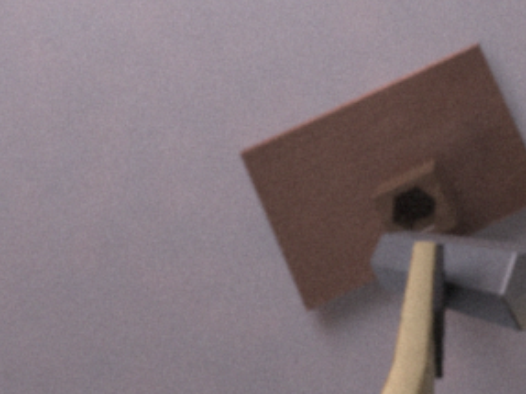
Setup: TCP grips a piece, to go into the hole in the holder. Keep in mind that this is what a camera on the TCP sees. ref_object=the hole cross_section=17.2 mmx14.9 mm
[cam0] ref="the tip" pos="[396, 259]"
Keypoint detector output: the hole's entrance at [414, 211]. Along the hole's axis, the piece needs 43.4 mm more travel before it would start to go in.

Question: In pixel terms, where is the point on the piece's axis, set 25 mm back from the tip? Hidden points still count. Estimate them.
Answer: [437, 267]

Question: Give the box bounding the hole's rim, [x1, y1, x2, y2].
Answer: [392, 188, 436, 234]

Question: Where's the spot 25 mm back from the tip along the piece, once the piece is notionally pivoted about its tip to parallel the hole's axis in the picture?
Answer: [384, 297]

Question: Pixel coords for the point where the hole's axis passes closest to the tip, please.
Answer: [401, 255]

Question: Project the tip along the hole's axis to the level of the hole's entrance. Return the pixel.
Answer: [410, 214]

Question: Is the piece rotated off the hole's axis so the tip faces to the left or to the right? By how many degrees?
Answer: left, 25°

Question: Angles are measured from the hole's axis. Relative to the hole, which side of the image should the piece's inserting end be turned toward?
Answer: Right

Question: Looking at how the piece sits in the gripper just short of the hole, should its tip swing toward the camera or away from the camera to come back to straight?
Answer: Its tip should swing 23° toward the camera.

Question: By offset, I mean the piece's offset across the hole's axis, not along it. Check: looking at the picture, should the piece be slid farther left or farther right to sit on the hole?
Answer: Farther right

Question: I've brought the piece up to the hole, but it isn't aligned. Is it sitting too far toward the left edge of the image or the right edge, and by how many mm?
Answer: The left edge, 1.1 mm

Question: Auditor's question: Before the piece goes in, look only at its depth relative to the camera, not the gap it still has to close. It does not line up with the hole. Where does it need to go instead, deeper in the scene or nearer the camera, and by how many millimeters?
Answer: Nearer the camera, 1.4 mm

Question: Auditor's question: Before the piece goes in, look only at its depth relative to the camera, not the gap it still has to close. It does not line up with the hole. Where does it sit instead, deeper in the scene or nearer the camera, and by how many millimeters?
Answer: Deeper in the scene, 1.4 mm
